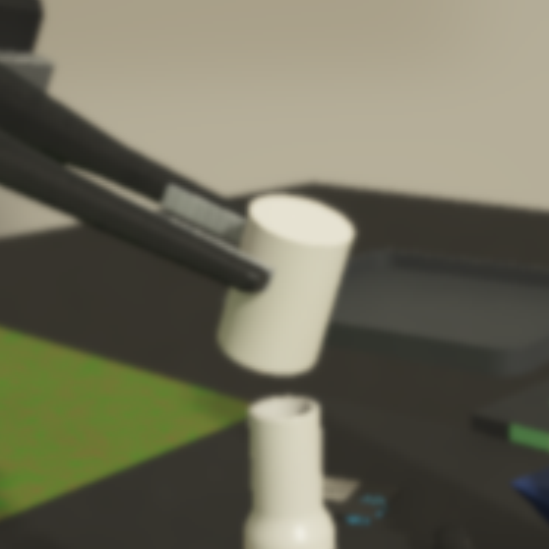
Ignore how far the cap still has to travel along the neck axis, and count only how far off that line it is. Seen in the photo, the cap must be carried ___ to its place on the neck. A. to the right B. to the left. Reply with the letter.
A
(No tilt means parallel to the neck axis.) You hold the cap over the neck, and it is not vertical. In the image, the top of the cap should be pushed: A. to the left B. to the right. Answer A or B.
A
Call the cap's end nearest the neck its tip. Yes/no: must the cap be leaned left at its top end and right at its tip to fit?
yes
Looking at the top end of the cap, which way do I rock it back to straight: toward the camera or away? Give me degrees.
Away from the camera, 15°
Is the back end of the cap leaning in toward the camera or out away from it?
toward
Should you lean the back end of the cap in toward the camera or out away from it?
away
